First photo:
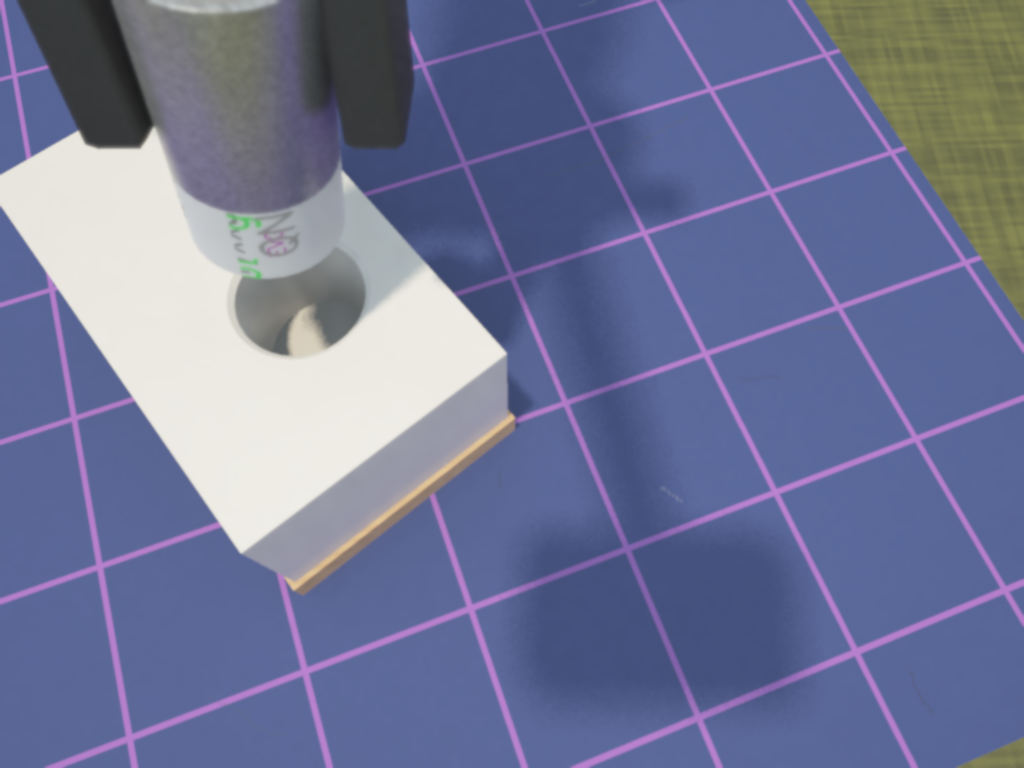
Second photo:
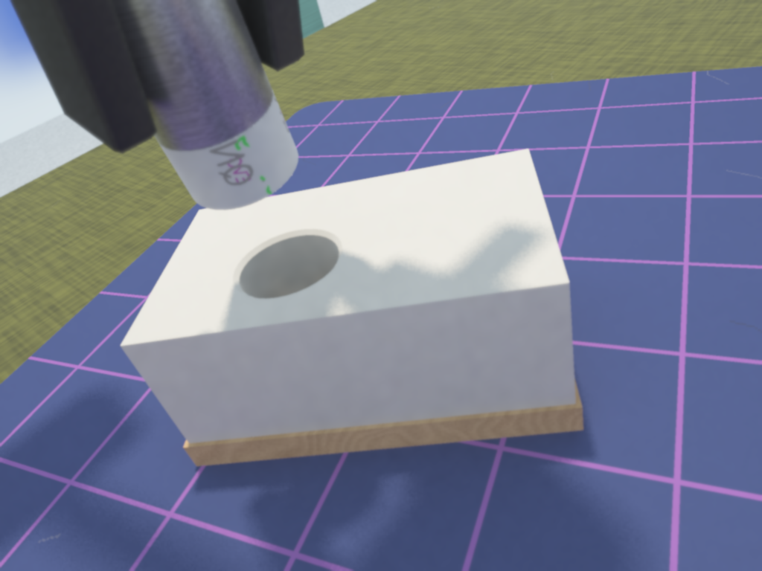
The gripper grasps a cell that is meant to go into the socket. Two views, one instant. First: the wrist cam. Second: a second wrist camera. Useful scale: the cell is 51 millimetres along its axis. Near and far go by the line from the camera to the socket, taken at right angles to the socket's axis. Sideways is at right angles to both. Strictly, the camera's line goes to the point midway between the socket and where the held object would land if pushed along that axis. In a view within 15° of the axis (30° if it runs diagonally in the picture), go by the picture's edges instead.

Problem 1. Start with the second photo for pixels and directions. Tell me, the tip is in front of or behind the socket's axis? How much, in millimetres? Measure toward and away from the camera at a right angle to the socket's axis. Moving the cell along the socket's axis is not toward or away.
in front, 0.8 mm
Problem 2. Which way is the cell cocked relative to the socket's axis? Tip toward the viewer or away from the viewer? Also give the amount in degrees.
away, 10°
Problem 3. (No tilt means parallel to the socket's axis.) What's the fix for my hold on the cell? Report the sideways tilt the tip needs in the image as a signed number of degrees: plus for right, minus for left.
-4°
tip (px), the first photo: [268, 219]
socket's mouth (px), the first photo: [298, 293]
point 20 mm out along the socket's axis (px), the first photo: [271, 240]
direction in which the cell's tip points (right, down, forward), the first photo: [-0.14, 0.48, 0.86]
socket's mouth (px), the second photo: [287, 261]
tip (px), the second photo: [244, 172]
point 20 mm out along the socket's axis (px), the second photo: [259, 194]
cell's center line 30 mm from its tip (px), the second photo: [182, 49]
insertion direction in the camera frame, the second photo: [0.23, 0.77, 0.60]
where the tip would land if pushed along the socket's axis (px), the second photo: [283, 264]
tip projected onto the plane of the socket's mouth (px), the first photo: [306, 293]
